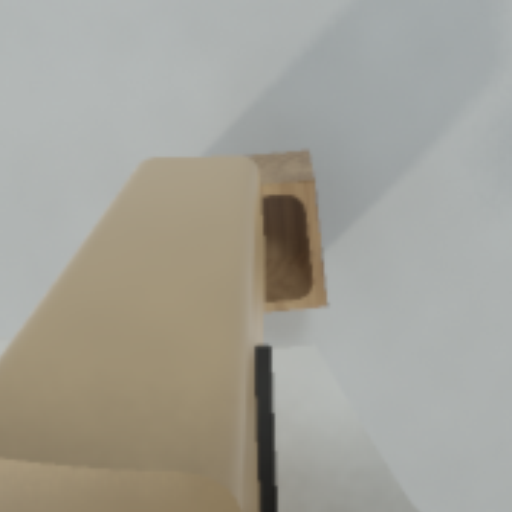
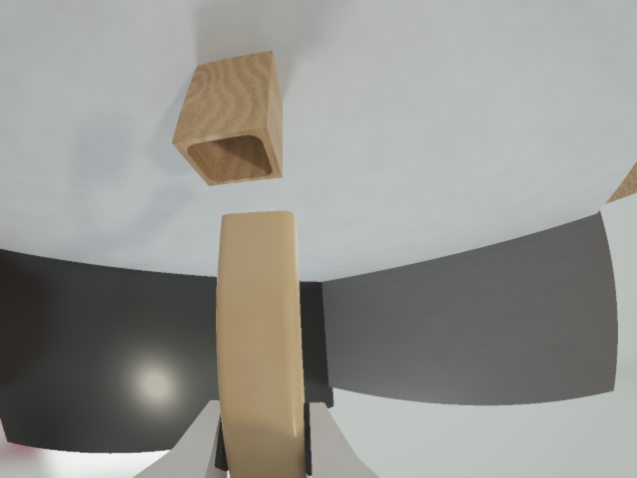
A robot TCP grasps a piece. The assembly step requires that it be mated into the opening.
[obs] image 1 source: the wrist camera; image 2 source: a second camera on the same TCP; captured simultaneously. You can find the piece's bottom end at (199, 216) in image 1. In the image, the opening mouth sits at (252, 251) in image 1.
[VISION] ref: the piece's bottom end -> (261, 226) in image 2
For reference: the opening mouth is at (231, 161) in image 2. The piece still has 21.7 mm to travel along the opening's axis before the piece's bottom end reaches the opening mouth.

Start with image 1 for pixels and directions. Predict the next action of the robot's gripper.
Tilt the piece's tail end 2.2 degrees left and 3.5 degrees to the near side, pivoting on its tip. Roll it 2.3 degrees counterclockwise, as seen from its tail end. Move the piece 0.0138 m right and 0.0114 m to the far side. Then push it straight in.
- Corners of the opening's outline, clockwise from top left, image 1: (188, 201), (304, 192), (315, 298), (201, 306)
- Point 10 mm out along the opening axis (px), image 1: (250, 263)
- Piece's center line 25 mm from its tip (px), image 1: (187, 257)
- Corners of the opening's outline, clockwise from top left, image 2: (182, 146), (259, 133), (274, 175), (211, 183)
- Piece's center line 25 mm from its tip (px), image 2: (261, 290)
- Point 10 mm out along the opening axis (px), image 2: (229, 184)
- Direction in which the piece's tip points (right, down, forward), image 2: [-0.05, -0.94, 0.33]
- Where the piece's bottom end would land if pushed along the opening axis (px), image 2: (262, 178)
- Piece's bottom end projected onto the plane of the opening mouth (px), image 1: (209, 194)
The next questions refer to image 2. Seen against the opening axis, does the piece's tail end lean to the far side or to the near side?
Near side
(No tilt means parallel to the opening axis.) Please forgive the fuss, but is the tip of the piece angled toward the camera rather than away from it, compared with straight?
No
